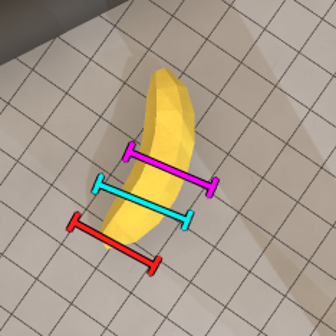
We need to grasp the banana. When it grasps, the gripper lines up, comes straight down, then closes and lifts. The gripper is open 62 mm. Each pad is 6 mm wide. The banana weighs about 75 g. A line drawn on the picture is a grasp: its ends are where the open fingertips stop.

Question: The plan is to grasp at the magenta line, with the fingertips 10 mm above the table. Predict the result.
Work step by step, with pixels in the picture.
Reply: Open fingertips: [128, 151] and [212, 187]
Way in: clear.
The fingers overlap it by 21 mm from their tips.
Width at the pads: 34 mm
Once gripped, the pads press on it about 5° from head-on.
Weight: about 75 g
Center of mass: [155, 161], 5 mm horizontally from the middle of where it's gripped
The pads can hold that.
Answer: It's held firmly, and lifts cleanly.
